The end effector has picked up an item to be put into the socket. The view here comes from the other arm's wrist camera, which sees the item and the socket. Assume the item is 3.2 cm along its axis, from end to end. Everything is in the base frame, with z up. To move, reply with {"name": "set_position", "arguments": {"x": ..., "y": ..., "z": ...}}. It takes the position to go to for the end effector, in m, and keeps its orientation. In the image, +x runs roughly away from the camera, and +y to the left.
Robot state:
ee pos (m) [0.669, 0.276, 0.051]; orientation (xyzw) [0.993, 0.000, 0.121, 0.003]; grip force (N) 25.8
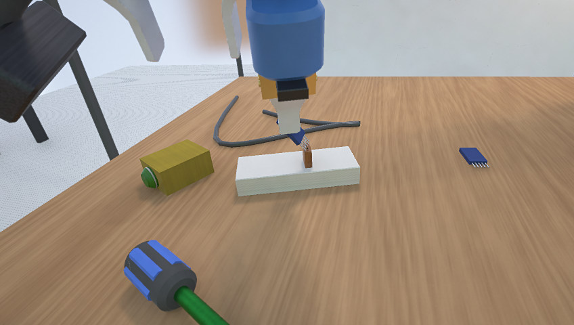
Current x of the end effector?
0.669
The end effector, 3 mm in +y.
{"name": "set_position", "arguments": {"x": 0.669, "y": 0.279, "z": 0.051}}
